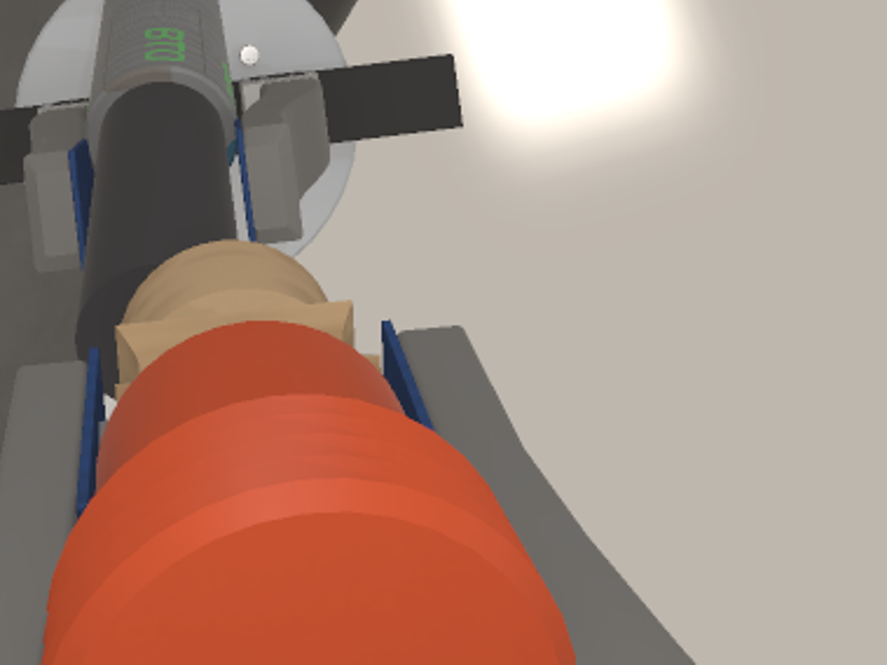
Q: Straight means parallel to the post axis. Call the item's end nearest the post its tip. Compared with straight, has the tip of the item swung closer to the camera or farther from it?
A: farther

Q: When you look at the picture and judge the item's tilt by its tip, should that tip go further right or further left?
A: The tip should go further right.

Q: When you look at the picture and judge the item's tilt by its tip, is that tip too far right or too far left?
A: The tip is too far left.

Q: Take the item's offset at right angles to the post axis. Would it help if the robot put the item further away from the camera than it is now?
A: Yes

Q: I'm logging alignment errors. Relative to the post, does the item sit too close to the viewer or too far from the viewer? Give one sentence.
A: It sits too close to the viewer.

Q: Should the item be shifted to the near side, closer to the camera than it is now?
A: No

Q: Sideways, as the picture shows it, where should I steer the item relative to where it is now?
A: Further left
